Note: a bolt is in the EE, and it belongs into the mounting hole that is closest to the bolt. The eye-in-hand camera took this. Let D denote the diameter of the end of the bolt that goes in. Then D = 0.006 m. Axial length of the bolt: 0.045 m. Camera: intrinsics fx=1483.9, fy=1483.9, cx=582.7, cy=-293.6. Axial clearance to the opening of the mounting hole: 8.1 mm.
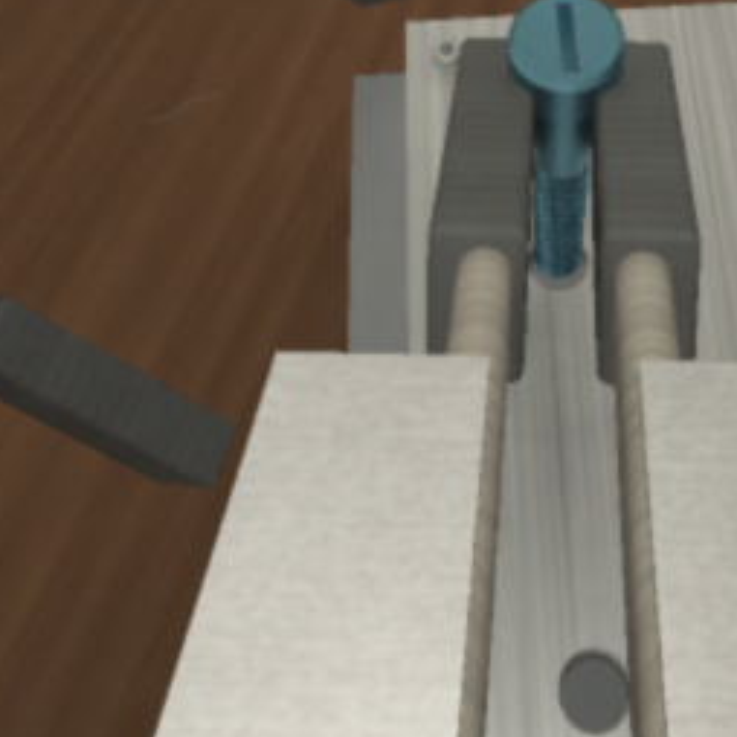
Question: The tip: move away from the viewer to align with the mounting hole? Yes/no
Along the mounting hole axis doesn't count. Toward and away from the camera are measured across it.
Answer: yes
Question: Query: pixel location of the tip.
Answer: [557, 255]
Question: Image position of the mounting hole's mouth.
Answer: [558, 260]
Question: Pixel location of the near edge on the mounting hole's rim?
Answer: [557, 287]
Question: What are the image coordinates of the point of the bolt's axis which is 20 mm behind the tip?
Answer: [561, 169]
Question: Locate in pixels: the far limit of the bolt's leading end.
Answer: [558, 231]
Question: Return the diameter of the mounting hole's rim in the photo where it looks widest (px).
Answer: 55
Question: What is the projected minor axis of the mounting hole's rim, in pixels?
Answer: 53
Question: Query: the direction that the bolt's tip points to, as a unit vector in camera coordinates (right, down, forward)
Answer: [-0.03, 0.72, 0.69]
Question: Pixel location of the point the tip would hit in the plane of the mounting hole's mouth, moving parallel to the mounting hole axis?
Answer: [556, 286]
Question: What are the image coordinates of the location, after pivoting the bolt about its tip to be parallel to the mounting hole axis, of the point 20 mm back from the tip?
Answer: [561, 169]
